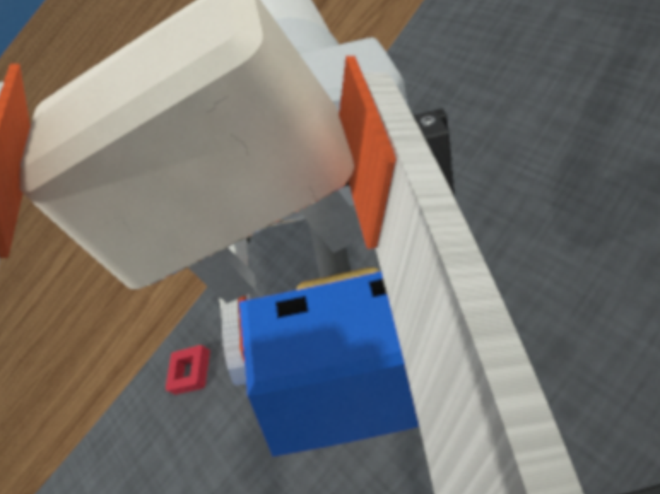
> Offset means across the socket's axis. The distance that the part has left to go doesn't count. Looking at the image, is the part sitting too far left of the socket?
Yes
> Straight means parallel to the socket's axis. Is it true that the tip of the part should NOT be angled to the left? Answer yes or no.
no
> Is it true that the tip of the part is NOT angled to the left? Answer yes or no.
yes
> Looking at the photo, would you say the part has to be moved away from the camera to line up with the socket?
Yes
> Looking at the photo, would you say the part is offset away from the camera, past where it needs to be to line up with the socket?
No
